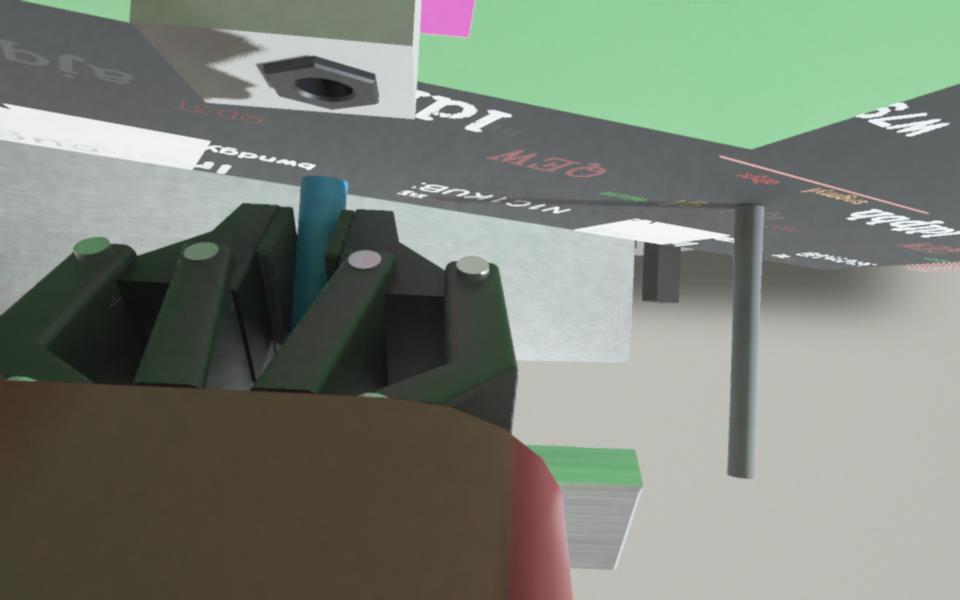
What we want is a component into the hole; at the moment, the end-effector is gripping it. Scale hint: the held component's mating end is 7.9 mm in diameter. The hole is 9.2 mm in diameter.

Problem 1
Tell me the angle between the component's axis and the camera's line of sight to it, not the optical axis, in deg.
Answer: 77.7°
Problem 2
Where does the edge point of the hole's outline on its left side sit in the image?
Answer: [294, 86]
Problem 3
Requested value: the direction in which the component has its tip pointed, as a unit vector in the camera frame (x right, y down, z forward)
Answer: [0.05, -1.00, 0.05]
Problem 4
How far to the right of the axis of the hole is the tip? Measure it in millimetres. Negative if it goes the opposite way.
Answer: 1.0
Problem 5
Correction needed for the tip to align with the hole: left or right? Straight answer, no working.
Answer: left
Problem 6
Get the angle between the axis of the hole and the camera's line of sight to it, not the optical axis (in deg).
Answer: 70.3°
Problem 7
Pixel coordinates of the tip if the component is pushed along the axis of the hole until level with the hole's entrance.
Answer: [329, 105]
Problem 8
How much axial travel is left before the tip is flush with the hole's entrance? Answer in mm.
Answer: 13.2 mm
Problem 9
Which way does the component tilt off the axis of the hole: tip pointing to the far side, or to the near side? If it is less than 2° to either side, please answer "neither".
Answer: neither
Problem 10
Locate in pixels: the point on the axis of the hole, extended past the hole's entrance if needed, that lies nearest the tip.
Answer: [319, 170]
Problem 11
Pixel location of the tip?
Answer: [324, 181]
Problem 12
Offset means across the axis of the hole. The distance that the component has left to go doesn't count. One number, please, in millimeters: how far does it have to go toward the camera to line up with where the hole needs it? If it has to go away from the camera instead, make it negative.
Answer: +7.3 mm
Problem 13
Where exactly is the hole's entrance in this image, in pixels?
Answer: [324, 90]
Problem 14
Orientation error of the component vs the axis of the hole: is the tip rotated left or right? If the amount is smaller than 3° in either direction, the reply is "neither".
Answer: neither
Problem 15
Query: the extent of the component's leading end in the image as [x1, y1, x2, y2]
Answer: [301, 175, 347, 186]
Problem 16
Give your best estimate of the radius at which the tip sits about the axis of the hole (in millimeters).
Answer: 7.3 mm
